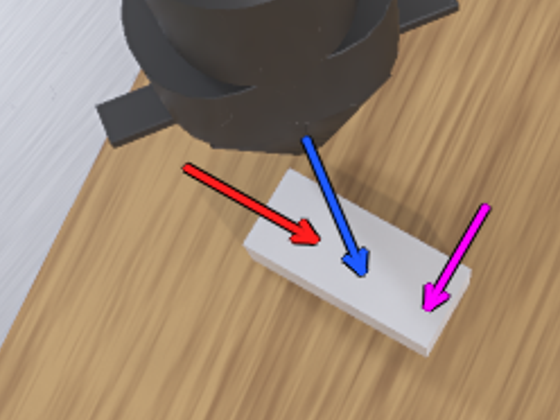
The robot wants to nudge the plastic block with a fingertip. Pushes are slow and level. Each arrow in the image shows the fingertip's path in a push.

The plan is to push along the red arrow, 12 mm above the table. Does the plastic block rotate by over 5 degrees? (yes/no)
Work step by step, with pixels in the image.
The push goes from (186, 167) to (314, 239).
In the image, it goes mostly right.
The center of mass is at (359, 264).
The push's line passes through the center of mass.
Pushing right, through the center of mass, slides it with almost no turn.
Answer: no
